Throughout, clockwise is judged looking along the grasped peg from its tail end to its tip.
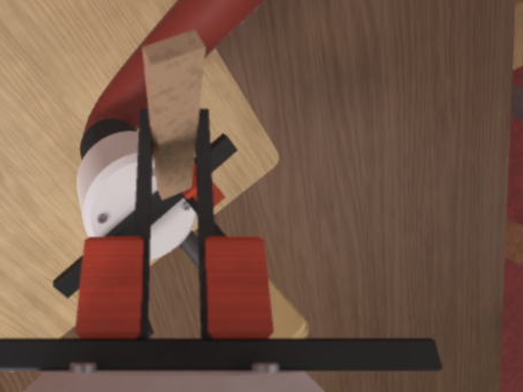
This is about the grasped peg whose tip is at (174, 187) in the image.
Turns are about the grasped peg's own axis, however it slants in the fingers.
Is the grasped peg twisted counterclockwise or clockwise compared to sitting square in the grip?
counterclockwise
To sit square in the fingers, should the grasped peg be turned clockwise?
yes
